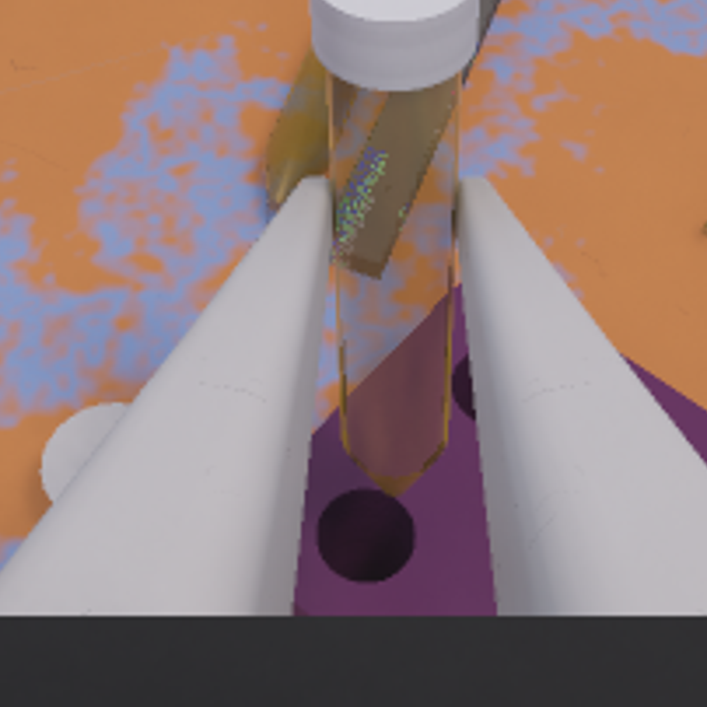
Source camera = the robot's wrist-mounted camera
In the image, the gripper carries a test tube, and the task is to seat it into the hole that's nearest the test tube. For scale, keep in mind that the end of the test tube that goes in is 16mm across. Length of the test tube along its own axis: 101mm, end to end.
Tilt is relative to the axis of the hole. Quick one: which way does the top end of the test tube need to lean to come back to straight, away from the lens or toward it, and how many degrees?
Toward the lens, 4°
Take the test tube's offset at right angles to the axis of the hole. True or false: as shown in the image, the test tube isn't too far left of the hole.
True
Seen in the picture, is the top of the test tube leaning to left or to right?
left
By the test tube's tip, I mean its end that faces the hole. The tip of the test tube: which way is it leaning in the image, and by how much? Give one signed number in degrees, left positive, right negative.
-3°
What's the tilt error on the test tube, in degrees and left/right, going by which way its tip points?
3° right
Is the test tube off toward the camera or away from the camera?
toward the camera
